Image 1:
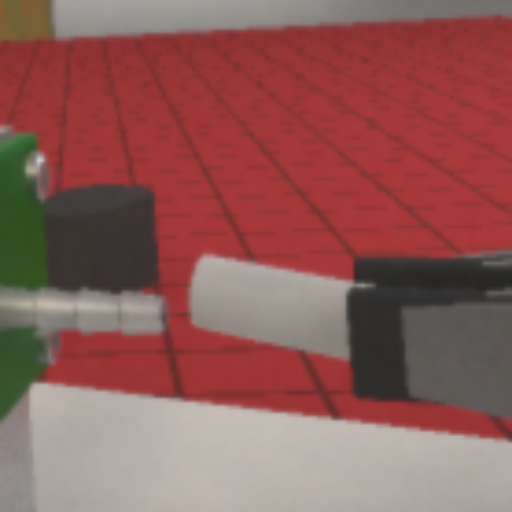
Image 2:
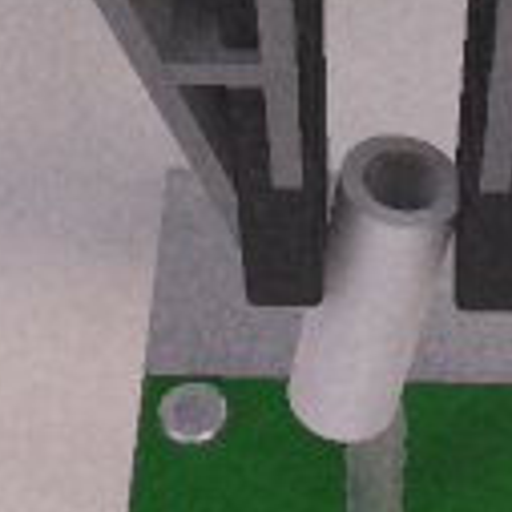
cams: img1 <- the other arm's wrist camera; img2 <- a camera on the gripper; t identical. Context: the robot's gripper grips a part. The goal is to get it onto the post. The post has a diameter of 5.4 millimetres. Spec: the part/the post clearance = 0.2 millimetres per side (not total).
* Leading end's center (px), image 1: (200, 290)
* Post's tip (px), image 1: (164, 314)
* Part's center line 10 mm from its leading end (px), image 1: (278, 306)
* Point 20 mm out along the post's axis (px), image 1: (328, 321)
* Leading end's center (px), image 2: (341, 397)
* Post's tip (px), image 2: (375, 398)
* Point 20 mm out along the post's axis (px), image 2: (377, 266)
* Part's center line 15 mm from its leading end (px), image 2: (374, 282)
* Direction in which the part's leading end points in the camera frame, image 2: [-0.15, 0.66, 0.73]
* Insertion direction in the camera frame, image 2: [0.02, 0.59, 0.81]
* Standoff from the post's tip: 4.2 mm
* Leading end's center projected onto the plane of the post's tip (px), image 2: (342, 422)
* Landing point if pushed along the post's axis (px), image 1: (166, 289)
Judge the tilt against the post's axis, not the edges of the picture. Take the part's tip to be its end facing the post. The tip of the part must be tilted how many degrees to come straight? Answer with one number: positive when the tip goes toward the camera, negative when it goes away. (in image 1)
+8°
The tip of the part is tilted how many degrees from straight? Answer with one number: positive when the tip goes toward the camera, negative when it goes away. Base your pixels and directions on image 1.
-8°
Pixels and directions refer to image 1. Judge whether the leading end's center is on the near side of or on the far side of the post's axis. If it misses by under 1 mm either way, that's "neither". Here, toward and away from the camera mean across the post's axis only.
Far side
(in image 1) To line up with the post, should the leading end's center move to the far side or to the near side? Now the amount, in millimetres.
2.0 mm to the near side
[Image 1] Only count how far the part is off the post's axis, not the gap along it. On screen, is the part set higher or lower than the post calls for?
higher
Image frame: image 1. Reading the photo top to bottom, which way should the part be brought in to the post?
Toward the bottom
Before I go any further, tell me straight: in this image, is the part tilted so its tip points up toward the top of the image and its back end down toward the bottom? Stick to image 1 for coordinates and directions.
Yes
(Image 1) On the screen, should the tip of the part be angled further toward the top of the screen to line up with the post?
No
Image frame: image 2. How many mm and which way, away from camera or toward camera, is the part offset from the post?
2.3 mm toward the camera.
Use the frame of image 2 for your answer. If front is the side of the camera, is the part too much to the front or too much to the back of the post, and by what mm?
Too much to the front, 2.3 mm.
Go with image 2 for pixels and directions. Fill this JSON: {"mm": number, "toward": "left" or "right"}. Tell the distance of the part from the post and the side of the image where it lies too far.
{"mm": 2.8, "toward": "left"}
